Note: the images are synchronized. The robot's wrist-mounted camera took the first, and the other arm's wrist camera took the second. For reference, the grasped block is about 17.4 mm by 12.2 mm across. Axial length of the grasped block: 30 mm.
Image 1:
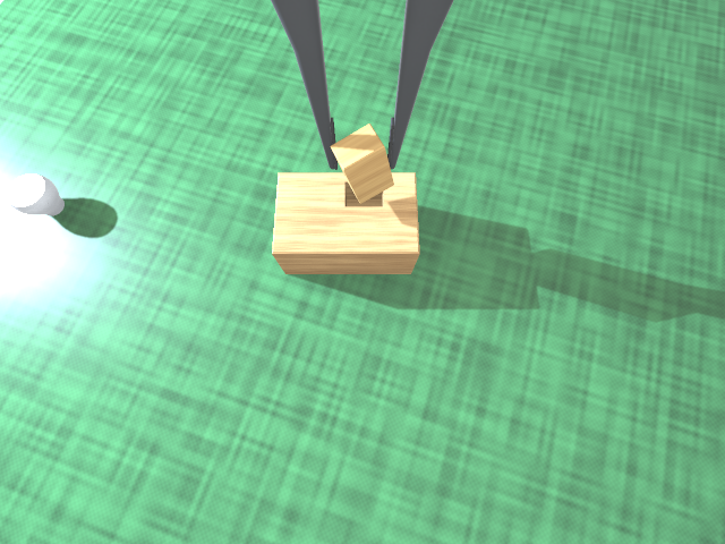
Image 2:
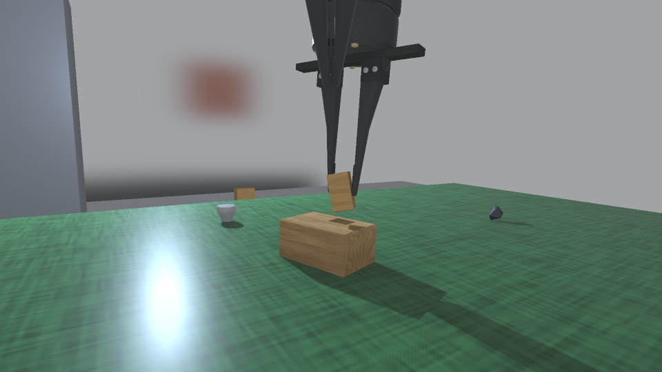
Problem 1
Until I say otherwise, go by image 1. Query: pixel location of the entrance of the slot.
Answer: (364, 194)
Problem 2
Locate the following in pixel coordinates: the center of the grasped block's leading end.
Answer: (371, 184)
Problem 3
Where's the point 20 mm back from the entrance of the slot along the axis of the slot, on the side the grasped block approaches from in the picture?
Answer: (364, 170)
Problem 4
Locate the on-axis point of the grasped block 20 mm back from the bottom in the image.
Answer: (362, 160)
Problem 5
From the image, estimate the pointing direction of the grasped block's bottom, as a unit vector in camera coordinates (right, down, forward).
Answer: [0.20, 0.24, 0.95]
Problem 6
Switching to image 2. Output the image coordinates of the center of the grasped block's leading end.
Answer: (344, 209)
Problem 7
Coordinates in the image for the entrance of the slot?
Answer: (342, 221)
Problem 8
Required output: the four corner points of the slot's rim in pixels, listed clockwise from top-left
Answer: (328, 220), (338, 218), (356, 221), (346, 224)
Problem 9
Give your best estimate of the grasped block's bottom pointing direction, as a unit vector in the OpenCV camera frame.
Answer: [0.17, 0.98, 0.05]
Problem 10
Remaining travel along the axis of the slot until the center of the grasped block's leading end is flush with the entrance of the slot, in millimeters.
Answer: 10.3 mm
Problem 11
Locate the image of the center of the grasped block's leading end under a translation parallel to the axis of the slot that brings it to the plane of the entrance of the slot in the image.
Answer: (344, 222)
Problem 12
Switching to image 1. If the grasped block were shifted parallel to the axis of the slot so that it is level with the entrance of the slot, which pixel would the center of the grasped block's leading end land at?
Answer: (370, 196)
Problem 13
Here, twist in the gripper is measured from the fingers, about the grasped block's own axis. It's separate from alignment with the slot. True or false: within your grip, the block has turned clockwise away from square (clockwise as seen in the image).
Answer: False
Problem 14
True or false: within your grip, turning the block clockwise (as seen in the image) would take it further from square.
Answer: False
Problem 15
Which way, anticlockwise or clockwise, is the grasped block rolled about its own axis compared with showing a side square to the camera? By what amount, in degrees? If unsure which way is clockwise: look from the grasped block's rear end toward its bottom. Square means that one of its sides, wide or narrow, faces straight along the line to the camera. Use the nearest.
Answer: 8.4 degrees anticlockwise
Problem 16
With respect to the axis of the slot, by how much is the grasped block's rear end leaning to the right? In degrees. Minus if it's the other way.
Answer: -11.7
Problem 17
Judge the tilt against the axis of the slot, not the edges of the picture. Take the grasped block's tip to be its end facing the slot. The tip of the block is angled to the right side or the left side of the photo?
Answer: It is angled to the right side.
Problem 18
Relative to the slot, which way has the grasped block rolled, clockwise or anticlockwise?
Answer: Anticlockwise
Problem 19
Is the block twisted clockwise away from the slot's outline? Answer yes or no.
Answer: No
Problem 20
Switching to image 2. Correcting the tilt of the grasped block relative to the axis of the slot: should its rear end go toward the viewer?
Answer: Yes
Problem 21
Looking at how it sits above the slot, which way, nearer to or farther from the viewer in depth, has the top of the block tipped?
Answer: Away from the viewer
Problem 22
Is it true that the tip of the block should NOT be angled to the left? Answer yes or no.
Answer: no
